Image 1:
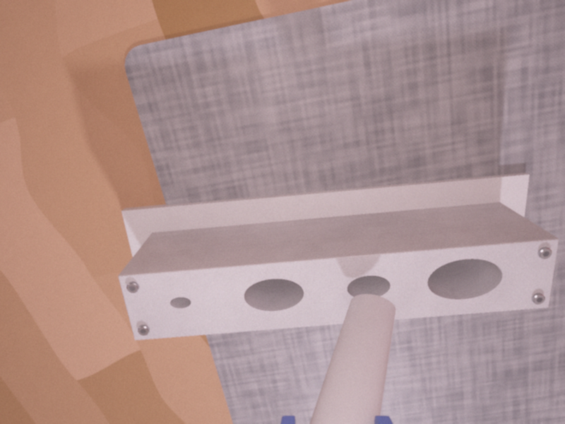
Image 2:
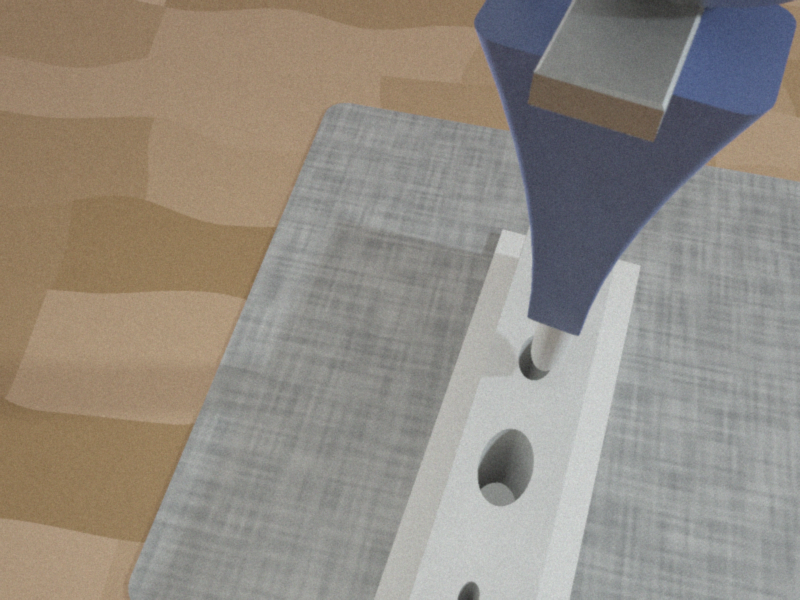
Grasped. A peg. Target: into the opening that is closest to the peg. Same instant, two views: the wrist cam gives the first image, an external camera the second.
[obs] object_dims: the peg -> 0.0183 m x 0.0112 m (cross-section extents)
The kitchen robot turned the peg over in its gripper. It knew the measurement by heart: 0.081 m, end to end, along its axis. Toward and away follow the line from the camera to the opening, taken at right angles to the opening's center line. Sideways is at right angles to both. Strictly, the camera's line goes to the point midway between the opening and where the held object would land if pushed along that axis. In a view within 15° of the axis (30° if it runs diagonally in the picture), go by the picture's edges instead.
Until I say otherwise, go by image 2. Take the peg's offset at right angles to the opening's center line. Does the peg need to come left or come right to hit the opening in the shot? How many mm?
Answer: Left, 3.1 mm

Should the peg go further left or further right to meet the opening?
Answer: left

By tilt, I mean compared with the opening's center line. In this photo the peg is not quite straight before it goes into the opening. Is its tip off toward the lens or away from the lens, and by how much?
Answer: Away from the lens, 19.4°

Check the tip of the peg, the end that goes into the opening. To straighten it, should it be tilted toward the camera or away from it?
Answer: Toward the camera

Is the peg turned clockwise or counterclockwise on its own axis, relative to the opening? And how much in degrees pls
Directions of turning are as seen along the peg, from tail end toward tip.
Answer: clockwise, 5.4 degrees

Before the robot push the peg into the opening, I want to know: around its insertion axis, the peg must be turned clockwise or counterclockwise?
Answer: Counterclockwise
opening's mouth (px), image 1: [368, 287]
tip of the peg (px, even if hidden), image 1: [373, 304]
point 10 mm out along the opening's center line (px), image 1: [373, 300]
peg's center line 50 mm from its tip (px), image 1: [350, 397]
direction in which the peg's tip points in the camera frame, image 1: [0.33, -0.35, 0.87]
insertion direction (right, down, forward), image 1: [0.00, -0.34, 0.94]
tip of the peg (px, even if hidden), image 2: [550, 344]
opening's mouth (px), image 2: [536, 356]
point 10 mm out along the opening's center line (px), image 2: [541, 339]
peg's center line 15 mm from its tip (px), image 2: [555, 331]
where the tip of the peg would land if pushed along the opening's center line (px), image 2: [546, 359]
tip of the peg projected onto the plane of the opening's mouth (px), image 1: [368, 293]
